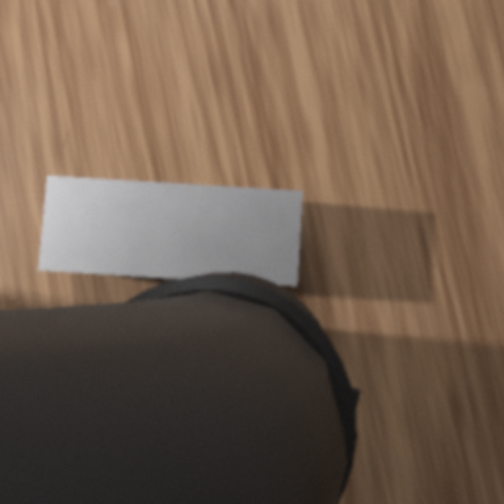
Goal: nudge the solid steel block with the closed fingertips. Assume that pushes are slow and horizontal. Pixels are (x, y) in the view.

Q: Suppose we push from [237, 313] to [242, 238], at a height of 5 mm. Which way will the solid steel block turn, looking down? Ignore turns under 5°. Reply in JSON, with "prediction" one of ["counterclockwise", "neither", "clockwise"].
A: {"prediction": "counterclockwise"}
